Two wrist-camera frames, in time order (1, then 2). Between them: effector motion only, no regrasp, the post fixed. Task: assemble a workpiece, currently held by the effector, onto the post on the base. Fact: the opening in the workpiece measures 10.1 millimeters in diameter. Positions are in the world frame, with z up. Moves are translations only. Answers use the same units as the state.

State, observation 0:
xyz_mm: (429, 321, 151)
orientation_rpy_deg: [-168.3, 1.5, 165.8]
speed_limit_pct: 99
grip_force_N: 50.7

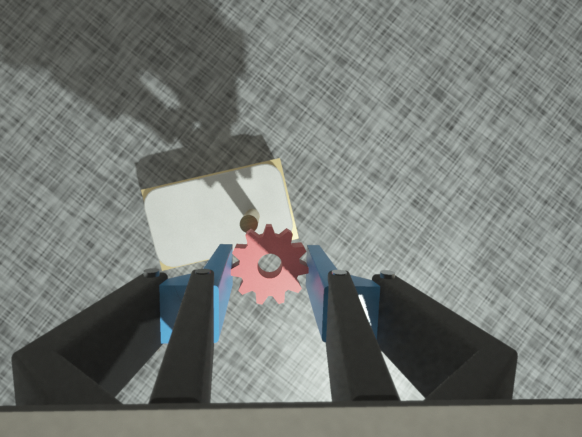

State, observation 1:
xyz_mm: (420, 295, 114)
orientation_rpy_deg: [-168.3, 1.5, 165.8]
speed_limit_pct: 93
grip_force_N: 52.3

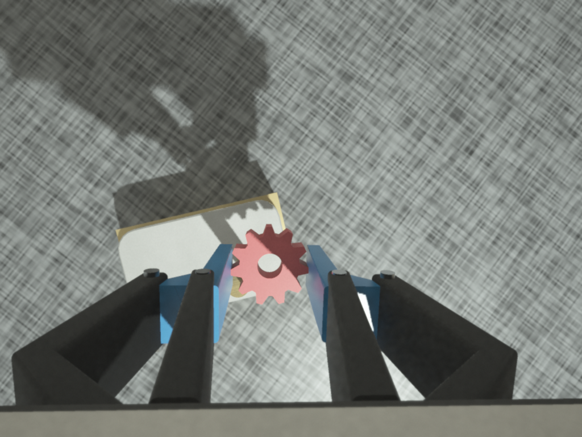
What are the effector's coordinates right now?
(420, 295, 114)
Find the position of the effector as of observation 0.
(429, 321, 151)
